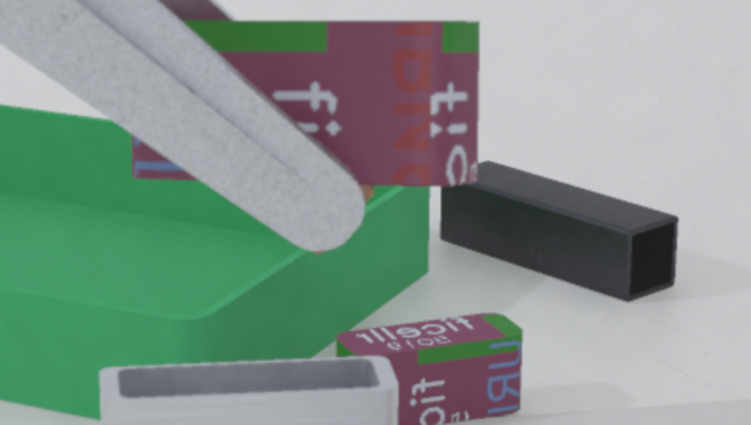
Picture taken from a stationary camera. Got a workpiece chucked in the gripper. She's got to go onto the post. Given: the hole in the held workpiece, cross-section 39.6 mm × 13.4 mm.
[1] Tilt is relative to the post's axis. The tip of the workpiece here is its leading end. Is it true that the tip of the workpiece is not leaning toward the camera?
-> No

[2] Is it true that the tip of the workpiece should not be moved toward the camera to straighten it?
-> Yes

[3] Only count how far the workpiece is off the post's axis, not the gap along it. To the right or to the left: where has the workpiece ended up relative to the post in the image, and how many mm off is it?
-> To the right, 7.1 mm
